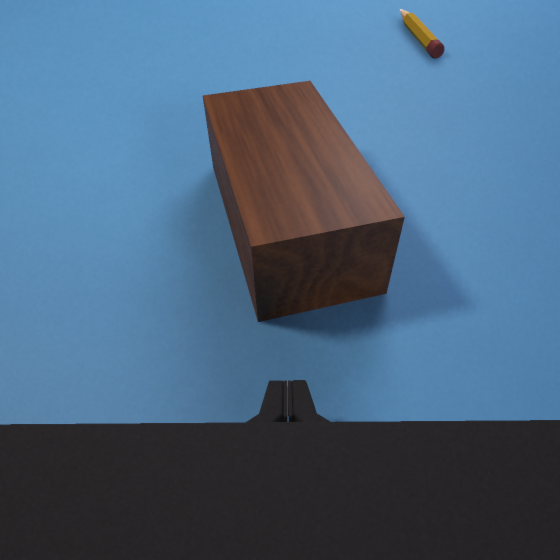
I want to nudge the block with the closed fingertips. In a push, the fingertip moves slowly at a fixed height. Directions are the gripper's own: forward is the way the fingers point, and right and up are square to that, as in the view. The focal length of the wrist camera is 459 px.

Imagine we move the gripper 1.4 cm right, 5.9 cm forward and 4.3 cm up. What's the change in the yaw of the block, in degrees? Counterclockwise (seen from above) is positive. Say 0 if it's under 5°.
7

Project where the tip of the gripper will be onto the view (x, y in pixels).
(318, 239)

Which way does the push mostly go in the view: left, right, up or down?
up

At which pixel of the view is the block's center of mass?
(287, 186)

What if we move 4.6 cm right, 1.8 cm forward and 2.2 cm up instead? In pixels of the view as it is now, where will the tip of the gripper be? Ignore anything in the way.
(423, 313)
